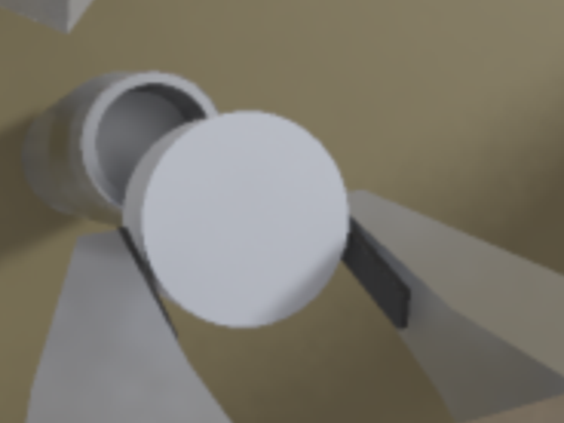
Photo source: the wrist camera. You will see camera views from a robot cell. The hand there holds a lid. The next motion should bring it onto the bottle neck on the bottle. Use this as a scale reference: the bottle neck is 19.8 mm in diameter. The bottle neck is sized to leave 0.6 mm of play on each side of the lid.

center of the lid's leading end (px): (218, 215)
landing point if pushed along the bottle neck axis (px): (209, 214)
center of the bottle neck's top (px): (155, 143)
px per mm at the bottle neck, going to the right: 7.3

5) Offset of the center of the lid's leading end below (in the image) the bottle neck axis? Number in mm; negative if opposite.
9.7
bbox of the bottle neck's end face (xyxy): [82, 69, 226, 217]
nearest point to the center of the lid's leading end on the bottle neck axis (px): (162, 142)
